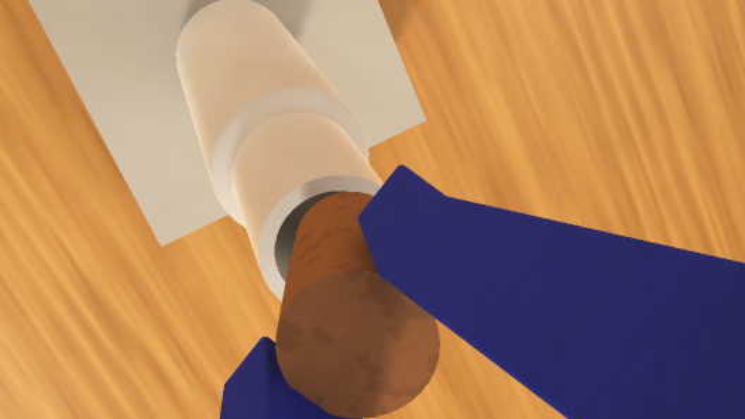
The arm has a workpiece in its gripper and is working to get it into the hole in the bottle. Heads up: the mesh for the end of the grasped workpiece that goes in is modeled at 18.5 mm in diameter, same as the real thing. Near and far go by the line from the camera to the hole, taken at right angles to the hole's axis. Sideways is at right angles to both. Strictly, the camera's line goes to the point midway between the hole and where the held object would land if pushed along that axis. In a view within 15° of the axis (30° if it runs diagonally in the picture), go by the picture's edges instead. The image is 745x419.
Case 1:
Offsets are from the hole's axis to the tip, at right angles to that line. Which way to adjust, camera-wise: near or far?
Far.
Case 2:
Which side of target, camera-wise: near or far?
Near.
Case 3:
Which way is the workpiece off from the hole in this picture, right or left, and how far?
Right, 2.5 mm
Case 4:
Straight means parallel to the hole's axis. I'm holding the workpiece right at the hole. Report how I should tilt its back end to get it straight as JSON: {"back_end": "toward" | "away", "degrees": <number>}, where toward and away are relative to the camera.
{"back_end": "away", "degrees": 8}
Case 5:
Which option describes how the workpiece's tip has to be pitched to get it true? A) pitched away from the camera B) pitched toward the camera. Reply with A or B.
B
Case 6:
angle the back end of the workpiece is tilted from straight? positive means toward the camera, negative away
+8°
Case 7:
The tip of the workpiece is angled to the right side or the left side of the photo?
It is angled to the right side.
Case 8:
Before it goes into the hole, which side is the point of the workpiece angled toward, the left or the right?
It's angled toward the right.
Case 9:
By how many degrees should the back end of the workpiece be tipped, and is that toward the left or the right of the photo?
10°, toward the right.
